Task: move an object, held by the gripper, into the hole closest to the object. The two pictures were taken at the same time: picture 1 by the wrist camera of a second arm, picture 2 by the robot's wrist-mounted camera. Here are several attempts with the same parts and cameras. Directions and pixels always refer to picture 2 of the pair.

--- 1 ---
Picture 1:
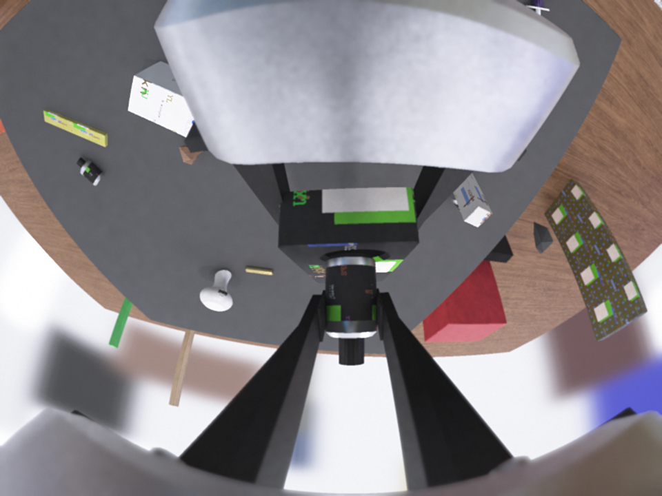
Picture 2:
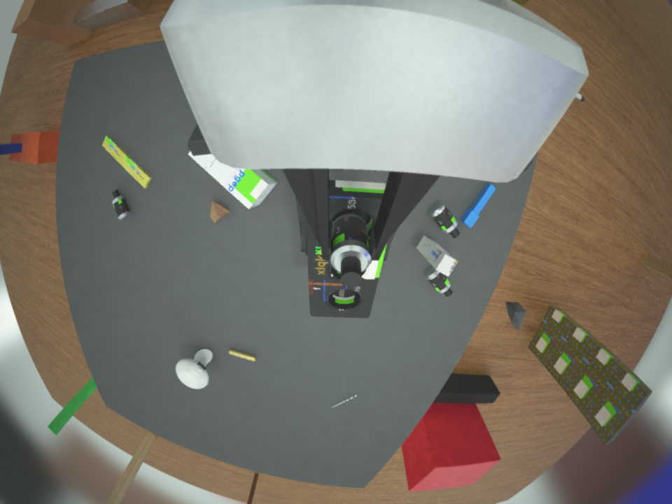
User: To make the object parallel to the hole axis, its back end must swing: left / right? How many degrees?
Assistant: 1° right
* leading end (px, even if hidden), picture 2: (349, 226)
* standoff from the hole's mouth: 0 mm

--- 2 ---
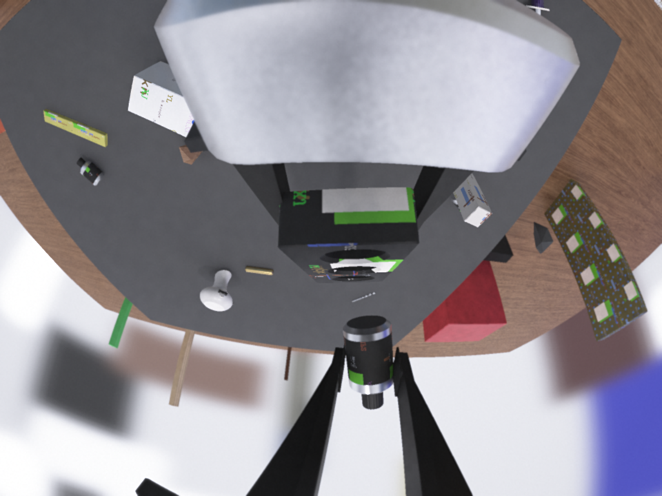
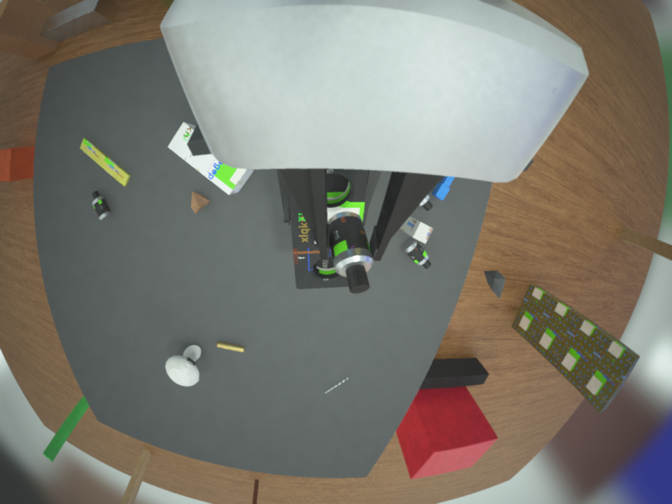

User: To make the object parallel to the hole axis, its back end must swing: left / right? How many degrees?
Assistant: 1° left
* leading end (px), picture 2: (343, 221)
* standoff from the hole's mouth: 28 mm

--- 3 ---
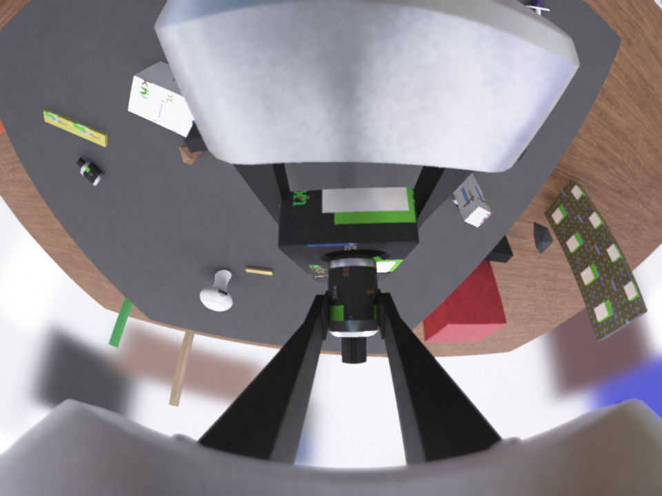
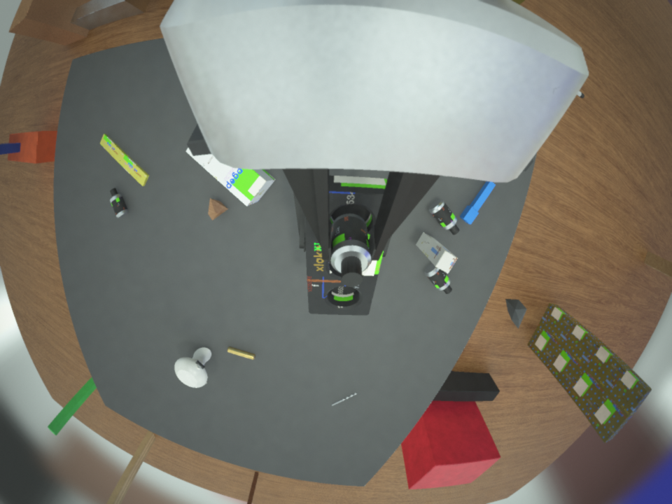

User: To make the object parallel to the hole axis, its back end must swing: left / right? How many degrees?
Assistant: 0°
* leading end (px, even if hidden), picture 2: (349, 226)
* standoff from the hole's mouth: 0 mm

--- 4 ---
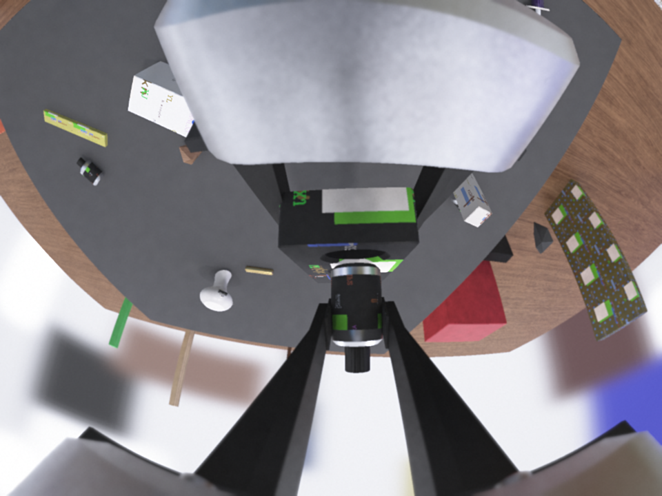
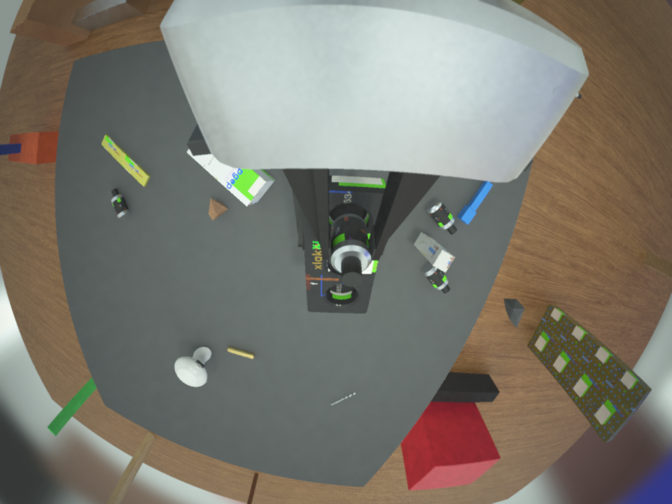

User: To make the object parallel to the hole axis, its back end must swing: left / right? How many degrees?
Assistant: 0°
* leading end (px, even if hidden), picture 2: (349, 226)
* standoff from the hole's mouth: 4 mm
